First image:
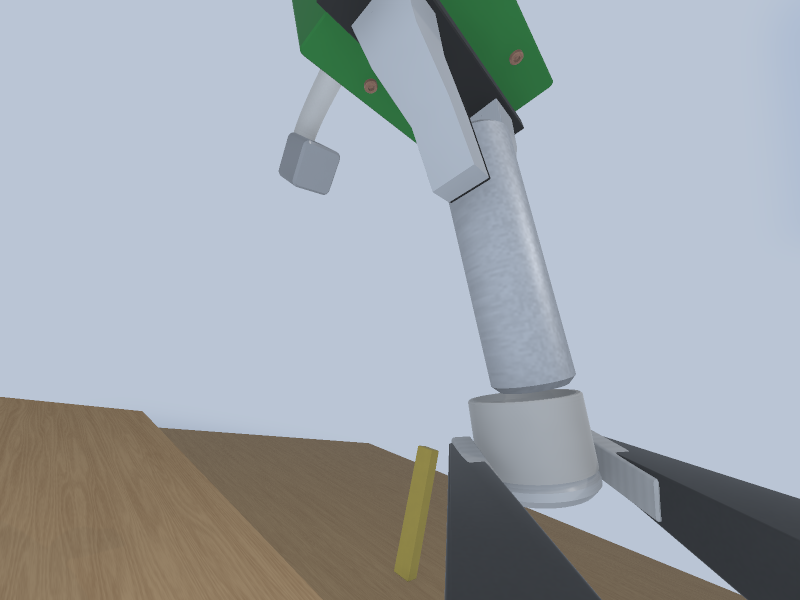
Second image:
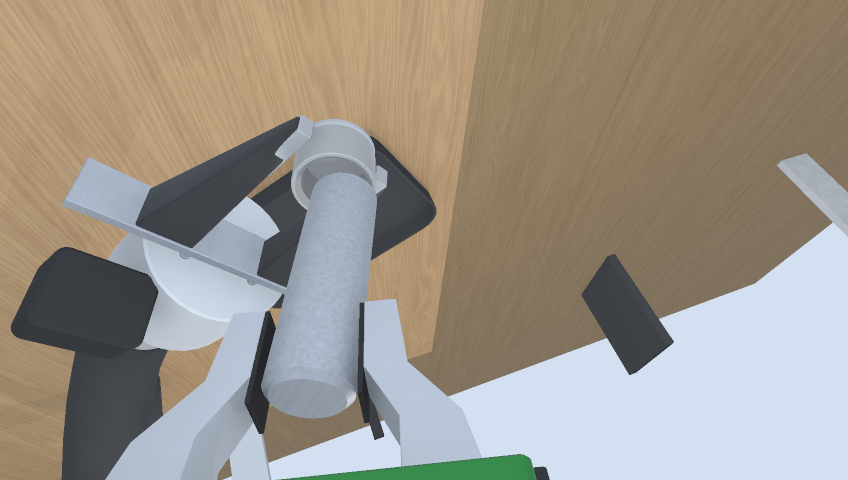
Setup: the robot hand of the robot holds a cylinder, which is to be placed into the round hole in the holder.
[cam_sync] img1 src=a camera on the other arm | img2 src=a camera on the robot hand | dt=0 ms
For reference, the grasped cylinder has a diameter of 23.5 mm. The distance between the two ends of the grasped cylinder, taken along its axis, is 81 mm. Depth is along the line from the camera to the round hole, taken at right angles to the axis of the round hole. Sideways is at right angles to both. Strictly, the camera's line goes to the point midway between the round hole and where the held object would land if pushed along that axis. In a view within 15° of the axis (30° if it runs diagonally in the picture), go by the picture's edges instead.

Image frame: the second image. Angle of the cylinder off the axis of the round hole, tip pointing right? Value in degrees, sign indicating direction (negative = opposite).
5
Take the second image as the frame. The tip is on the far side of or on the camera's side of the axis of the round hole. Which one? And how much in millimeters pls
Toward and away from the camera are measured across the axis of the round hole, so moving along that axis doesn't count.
Far side, 1.6 mm
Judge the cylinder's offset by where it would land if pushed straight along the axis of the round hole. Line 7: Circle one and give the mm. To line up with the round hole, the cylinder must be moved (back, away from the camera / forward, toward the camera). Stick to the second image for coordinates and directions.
Forward, toward the camera, 1.6 mm
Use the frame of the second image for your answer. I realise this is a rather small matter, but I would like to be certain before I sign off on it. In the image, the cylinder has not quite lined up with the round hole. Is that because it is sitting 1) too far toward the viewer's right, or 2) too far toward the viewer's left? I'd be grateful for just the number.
1
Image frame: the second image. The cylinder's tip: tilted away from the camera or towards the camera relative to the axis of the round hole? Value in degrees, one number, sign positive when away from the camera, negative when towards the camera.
1
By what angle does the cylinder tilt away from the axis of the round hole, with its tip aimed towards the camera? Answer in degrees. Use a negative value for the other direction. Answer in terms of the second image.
-1
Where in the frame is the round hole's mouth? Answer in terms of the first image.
(522, 395)
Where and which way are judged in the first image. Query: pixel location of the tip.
(533, 386)
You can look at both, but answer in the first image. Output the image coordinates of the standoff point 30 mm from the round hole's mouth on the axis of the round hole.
(503, 293)
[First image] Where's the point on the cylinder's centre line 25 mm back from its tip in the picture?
(512, 303)
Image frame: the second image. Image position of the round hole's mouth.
(334, 188)
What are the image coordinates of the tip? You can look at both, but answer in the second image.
(345, 195)
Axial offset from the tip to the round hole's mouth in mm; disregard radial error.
1.9 mm
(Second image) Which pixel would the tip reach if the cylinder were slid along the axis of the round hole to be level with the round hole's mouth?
(345, 192)
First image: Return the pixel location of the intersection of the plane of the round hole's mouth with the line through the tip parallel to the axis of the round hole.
(534, 393)
